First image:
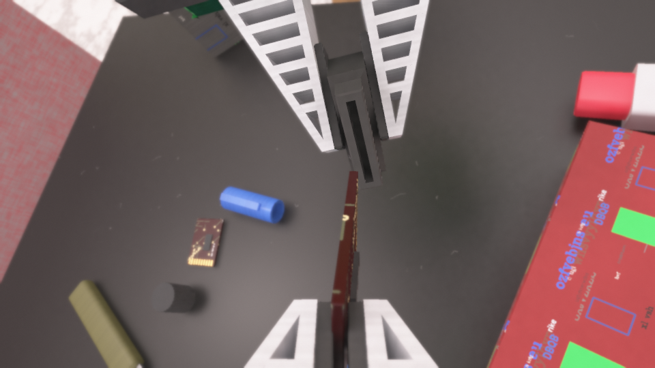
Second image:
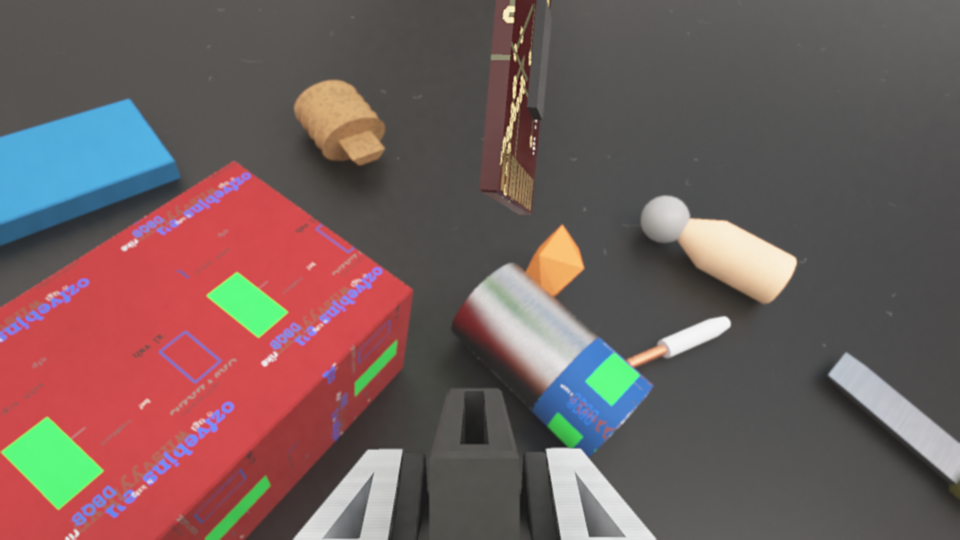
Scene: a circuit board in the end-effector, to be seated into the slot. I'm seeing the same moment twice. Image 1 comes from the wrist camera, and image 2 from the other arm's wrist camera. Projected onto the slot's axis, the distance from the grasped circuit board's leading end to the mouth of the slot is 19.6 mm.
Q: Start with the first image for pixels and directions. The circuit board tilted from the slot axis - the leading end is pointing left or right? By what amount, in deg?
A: right, 6 degrees
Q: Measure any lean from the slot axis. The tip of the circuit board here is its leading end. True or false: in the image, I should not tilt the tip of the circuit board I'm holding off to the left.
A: False
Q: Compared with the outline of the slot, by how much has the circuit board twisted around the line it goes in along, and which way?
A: Clockwise, 13°.
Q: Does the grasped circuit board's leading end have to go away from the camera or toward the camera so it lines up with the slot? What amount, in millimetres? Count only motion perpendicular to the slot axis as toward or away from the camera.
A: toward, 5.5 mm
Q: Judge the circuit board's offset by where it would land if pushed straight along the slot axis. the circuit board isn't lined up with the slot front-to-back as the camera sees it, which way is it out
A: back, away from the camera
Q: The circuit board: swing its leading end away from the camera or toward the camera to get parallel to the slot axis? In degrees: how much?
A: toward, 3 degrees
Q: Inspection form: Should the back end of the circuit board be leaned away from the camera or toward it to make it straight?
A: The back end should be leaned 3° away from the camera.
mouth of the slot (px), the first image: x=360, y=144
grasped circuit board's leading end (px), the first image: x=353, y=216
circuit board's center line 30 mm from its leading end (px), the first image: x=339, y=348
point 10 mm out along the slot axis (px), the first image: x=363, y=167
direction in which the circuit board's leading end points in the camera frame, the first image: [0.12, -0.53, 0.84]
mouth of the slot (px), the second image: x=474, y=412
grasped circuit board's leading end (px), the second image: x=509, y=205
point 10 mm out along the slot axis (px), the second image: x=474, y=302
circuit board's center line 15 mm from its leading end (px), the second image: x=523, y=56
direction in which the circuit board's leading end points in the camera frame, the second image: [-0.09, 1.00, 0.02]
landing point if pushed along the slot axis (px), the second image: x=510, y=401
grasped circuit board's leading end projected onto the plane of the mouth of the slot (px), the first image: x=350, y=165
